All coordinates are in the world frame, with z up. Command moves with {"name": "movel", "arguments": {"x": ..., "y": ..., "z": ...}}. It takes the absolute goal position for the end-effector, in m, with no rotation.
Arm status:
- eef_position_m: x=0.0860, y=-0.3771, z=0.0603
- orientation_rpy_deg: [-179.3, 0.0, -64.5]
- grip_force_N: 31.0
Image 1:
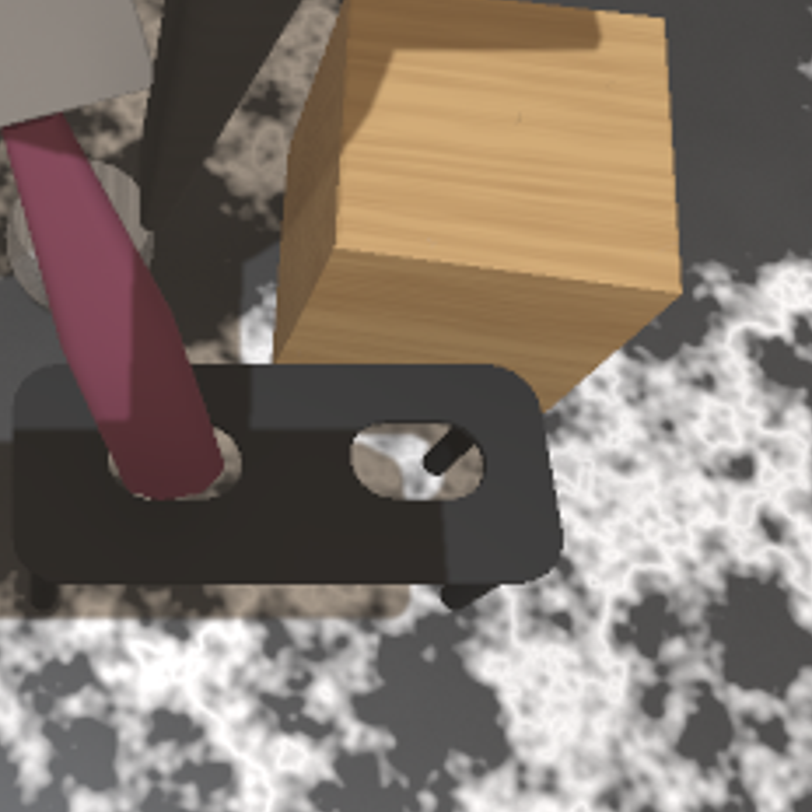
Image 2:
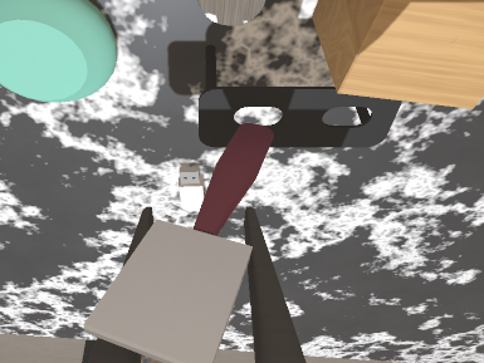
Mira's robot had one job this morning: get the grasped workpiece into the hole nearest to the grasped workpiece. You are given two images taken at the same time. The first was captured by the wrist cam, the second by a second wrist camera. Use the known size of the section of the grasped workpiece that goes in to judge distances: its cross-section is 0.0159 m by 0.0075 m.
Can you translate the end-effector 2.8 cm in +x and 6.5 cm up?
{"name": "movel", "arguments": {"x": 0.1140, "y": -0.3771, "z": 0.1253}}
